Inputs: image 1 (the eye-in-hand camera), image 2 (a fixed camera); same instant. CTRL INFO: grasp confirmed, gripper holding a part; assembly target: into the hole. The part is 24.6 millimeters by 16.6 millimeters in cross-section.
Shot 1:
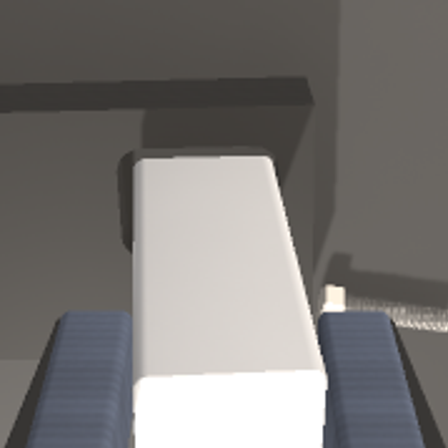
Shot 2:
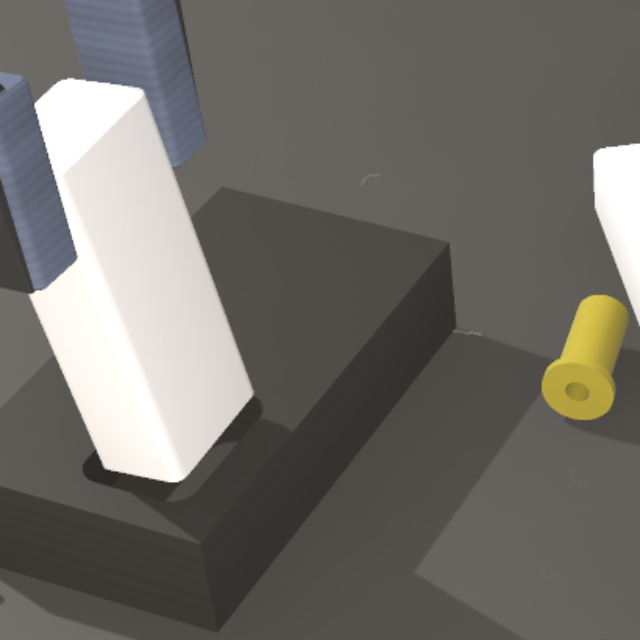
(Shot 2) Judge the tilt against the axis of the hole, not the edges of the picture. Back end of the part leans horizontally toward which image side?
Left
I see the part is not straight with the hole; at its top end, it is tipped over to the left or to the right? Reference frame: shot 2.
It is tipped to the left.
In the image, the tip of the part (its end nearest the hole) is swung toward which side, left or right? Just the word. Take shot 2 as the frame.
right
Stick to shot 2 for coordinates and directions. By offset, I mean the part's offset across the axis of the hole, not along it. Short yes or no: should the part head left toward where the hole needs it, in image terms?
Yes
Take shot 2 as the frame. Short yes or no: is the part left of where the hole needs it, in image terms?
No
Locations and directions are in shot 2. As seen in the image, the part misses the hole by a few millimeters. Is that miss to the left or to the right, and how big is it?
To the right, 1.1 mm
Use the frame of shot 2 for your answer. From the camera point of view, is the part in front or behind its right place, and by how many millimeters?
In front, 2.2 mm
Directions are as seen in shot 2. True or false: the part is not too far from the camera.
True
